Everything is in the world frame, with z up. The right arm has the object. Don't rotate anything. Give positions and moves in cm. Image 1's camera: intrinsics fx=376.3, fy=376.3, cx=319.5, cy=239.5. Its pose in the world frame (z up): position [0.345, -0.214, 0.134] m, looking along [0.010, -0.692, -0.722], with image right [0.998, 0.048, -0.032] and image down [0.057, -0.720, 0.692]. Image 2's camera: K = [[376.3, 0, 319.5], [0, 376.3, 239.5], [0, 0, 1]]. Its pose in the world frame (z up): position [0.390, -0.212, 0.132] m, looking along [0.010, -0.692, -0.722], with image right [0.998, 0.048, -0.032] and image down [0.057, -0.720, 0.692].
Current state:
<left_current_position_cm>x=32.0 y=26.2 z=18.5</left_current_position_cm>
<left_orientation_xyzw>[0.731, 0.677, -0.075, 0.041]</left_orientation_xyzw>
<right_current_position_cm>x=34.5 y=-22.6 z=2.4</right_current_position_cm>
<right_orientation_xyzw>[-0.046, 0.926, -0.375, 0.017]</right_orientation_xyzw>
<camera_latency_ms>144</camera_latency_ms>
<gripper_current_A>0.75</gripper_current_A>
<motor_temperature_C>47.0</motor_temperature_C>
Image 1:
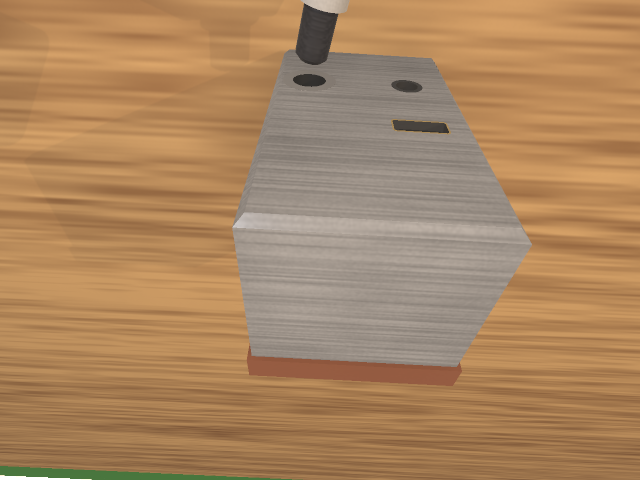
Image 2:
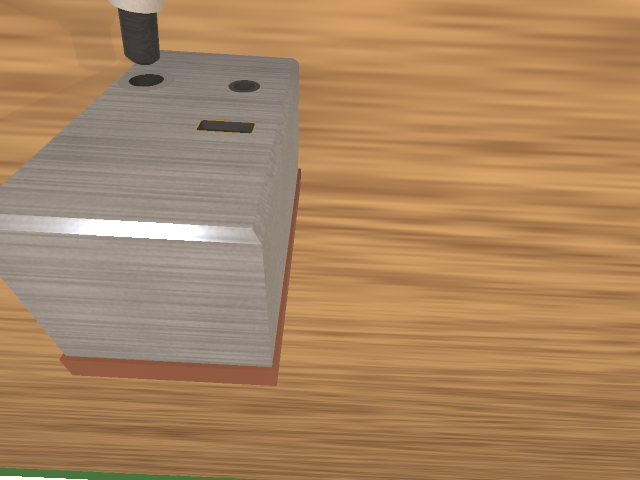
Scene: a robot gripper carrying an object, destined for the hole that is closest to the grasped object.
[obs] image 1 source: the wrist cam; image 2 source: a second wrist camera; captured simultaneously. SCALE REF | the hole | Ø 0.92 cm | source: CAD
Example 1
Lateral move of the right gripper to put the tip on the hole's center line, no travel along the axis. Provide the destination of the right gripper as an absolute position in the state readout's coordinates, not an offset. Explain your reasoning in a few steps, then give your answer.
Now at x=34.5 y=-22.6 z=2.4
Move by x=0.0 y=0.0 z=0.1
x: 34.5 + 0.0 = 34.5
y: -22.6 + 0.0 = -22.6
z: 2.4 + 0.1 = 2.5
=> x=34.5 y=-22.6 z=2.5
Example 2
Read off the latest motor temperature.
47.0 C
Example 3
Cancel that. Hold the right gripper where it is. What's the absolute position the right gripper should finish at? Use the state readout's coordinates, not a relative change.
x=34.5 y=-22.6 z=2.4
